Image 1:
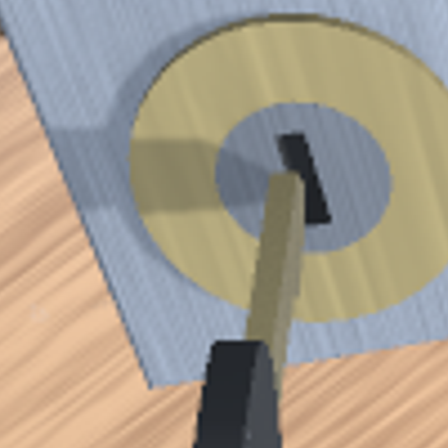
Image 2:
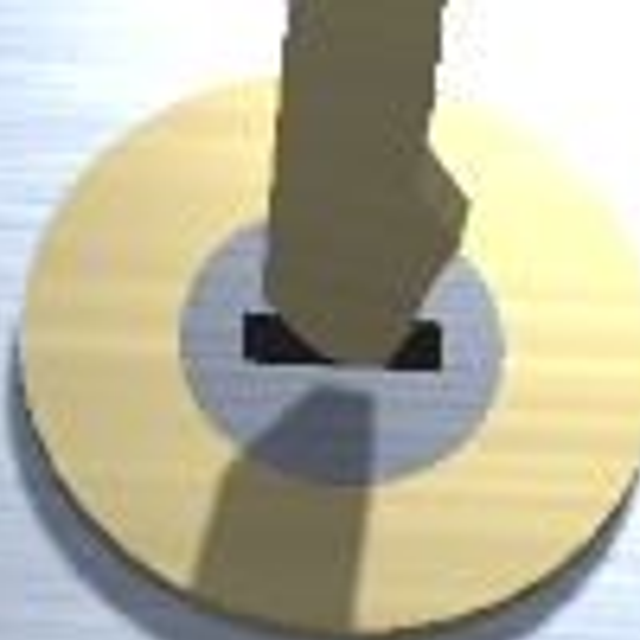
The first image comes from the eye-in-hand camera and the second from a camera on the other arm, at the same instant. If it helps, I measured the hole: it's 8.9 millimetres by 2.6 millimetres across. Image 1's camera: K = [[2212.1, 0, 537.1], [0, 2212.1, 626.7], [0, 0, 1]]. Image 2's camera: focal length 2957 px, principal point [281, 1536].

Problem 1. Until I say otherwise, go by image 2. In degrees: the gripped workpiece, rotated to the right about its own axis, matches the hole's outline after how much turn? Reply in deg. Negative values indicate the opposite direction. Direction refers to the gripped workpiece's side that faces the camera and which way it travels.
12

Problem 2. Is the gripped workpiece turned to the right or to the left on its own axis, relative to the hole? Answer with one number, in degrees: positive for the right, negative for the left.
-12
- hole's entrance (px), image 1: [303, 179]
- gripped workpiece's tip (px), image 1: [291, 197]
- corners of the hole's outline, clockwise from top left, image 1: [273, 136], [304, 130], [332, 222], [303, 227]
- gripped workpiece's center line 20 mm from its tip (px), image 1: [269, 343]
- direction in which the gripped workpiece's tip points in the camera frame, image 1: [0.00, -0.69, 0.72]
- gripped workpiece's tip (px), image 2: [356, 343]
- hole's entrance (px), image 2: [342, 342]
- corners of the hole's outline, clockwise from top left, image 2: [242, 312], [441, 322], [441, 372], [241, 363]
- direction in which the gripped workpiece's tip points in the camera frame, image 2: [-0.06, 0.25, 0.97]
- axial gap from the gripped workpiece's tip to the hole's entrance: 1.4 mm
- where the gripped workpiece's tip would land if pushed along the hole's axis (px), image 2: [353, 364]
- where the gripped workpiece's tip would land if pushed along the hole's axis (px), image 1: [292, 187]

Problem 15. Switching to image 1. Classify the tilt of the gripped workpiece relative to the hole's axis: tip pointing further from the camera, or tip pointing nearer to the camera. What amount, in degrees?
0°

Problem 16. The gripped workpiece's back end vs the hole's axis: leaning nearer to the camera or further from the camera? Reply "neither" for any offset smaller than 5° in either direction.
neither
